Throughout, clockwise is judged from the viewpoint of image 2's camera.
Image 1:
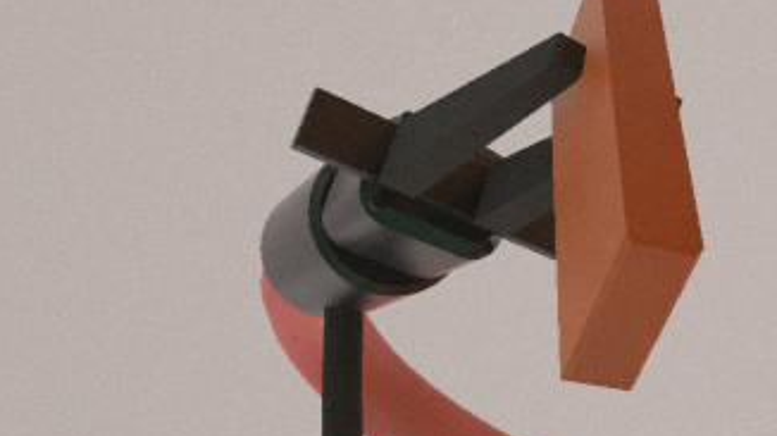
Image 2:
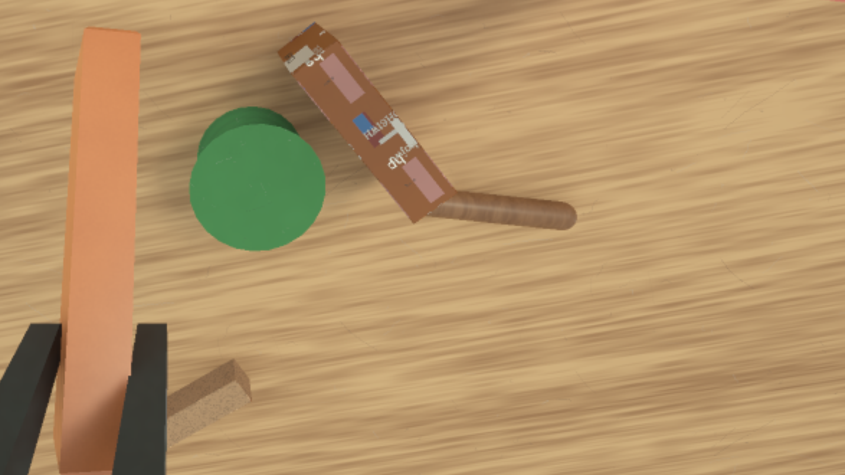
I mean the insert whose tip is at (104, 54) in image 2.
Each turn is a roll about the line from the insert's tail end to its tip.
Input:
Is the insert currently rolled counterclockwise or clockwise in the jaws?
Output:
Clockwise
